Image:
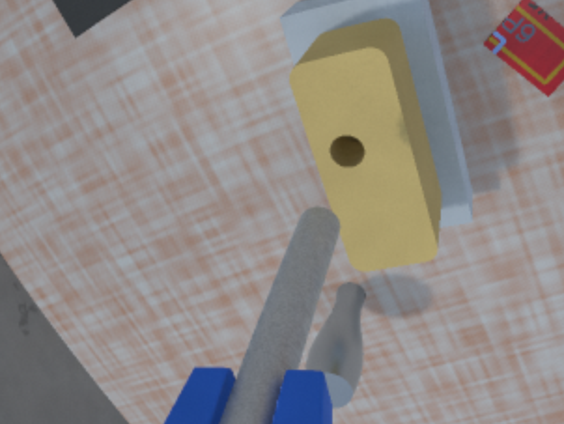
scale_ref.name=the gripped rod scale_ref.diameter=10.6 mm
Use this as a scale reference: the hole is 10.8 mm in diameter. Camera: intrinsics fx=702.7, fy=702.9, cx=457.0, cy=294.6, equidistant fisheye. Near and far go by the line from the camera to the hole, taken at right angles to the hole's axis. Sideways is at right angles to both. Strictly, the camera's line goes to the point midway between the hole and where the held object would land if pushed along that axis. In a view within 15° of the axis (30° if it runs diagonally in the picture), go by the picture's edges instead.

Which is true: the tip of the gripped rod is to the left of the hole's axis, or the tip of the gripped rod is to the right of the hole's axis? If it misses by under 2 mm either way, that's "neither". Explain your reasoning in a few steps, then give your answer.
Leading end at x=320, y=223, hole at x=347, y=151
Gap along the axis ≈ 43.5 mm
Pushed straight in, it lands at x=347, y=151
Its miss has a component of 0.0 px to the right
Scale that way ≈ 3.29 px/mm
Offset = 0.0 / 3.29 = 0.0 mm
Answer: neither
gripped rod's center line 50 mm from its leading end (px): x=274, y=354
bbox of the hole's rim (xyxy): [329, 135, 364, 167]
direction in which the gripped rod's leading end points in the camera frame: [0.02, -0.59, 0.81]
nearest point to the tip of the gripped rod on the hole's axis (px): x=320, y=223
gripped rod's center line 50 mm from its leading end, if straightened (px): x=274, y=354
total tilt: 0 degrees
